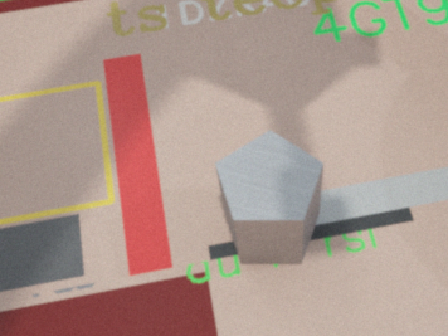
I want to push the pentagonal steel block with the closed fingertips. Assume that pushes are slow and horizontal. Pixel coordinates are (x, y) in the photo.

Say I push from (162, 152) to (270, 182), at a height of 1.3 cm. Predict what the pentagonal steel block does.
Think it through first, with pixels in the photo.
In the photo, it goes mostly right.
The center of mass is at (270, 204). Projected to the push's height, it's at (271, 213).
The push's line passes above the center of mass.
Pushing right, above the center of mass, turns it clockwise.
Answer: It slides, and turns clockwise by about 30° (seen from above).
